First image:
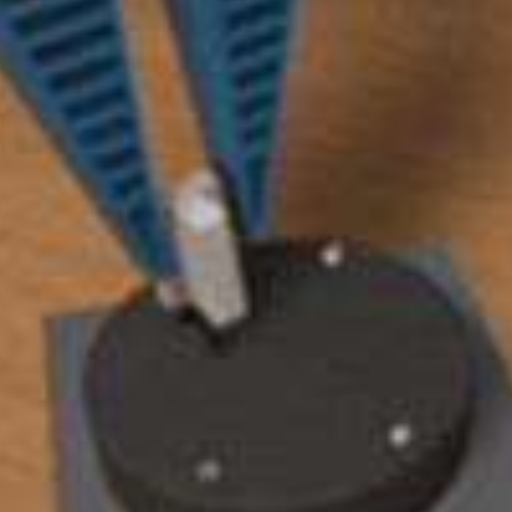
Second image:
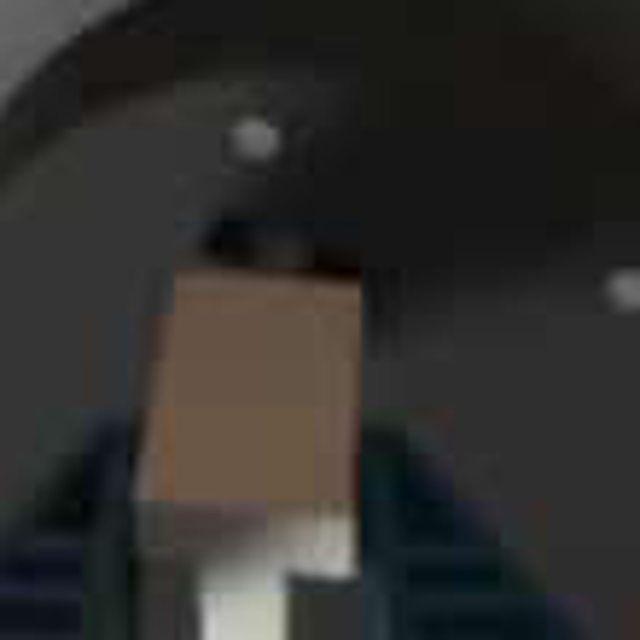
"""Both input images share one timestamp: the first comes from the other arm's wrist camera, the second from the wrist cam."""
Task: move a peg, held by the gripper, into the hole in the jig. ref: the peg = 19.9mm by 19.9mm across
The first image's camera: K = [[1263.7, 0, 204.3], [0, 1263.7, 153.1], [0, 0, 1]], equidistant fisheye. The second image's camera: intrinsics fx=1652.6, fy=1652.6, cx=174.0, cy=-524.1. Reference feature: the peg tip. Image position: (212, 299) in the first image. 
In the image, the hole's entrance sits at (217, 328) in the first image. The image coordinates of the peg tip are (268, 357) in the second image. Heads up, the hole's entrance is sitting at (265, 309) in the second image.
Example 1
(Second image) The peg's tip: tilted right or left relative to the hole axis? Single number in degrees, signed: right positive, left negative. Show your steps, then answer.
Tip at (268, 357)
30 mm back along its center line: (243, 592)
If it were straight, that would be at (261, 598)
The difference has a component of 18.9 px left
At about 10.8 px/mm, that's 18.9 / 10.8 = 1.7 mm
Its tail end leans asin(1.7 / 30) = 3° that way, so its tip points right
Answer: 3
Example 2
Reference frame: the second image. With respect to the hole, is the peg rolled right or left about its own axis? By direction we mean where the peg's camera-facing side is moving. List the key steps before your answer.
Across its tip, its midline runs from (179, 350) to (359, 365)
Matched to the hole, that would run from (185, 320) to (351, 395)
So it's rolled about 23° left
Answer: Left
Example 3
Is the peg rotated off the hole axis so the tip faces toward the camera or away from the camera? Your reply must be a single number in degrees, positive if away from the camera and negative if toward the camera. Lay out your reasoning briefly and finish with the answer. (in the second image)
Tip at (268, 357)
30 mm back along its center line: (243, 592)
If it were straight, that would be at (261, 598)
The difference has a component of 3.9 px toward the camera
At about 8.82 px/mm, that's 3.9 / 8.82 = 0.4 mm
Its tail end leans asin(0.4 / 30) = 1° that way, so its tip points away from the camera
Answer: 1
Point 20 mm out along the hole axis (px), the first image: (207, 268)
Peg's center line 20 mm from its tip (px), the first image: (198, 238)
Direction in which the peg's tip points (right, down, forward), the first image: [0.18, 0.82, 0.55]
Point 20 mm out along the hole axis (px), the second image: (261, 447)
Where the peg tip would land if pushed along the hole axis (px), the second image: (270, 300)
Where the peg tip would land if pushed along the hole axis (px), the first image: (216, 325)
